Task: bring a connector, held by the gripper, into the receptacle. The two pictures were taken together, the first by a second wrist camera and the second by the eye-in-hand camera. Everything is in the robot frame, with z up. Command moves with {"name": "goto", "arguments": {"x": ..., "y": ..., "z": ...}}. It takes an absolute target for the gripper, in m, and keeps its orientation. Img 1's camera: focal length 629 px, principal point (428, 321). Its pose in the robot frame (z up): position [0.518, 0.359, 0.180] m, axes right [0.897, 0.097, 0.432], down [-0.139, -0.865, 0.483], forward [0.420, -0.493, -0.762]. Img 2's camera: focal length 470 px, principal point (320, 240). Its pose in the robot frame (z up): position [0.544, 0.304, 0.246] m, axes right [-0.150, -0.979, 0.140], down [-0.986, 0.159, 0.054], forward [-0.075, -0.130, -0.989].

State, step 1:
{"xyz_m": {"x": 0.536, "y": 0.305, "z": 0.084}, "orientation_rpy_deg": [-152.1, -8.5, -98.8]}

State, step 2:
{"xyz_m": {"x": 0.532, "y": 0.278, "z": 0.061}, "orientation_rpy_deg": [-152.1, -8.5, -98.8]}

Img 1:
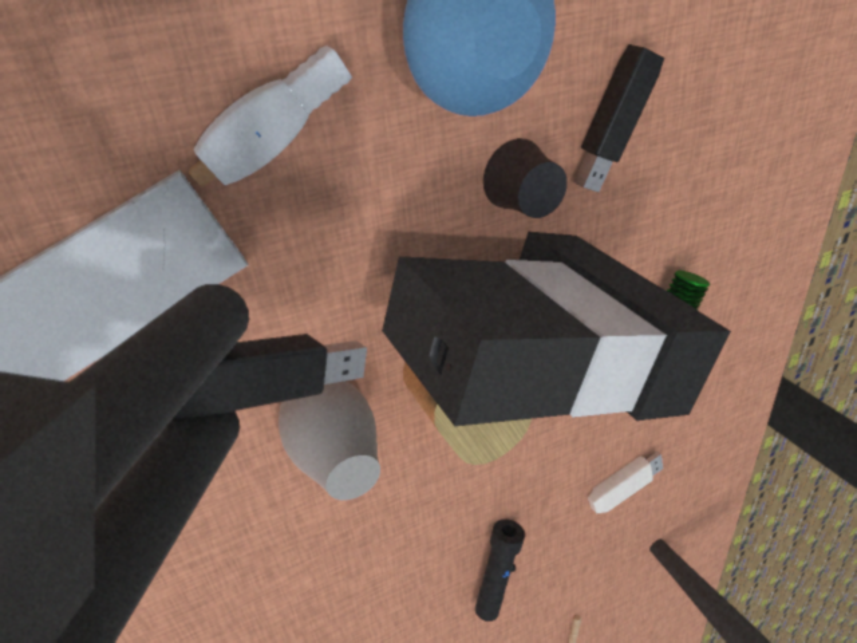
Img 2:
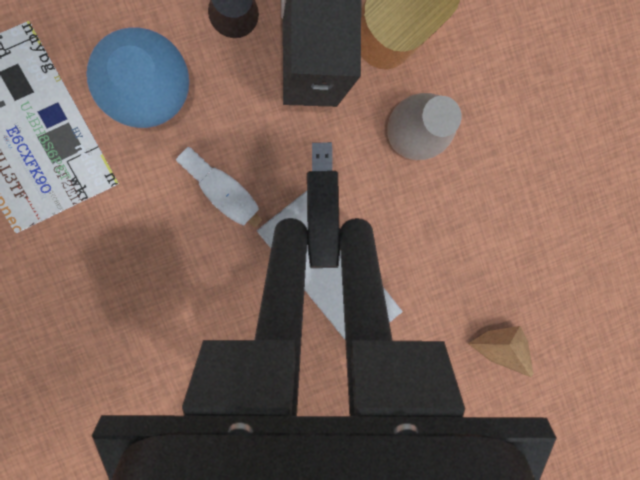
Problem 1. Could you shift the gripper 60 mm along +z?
{"name": "goto", "arguments": {"x": 0.532, "y": 0.278, "z": 0.121}}

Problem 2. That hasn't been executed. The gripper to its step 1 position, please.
{"name": "goto", "arguments": {"x": 0.536, "y": 0.305, "z": 0.084}}
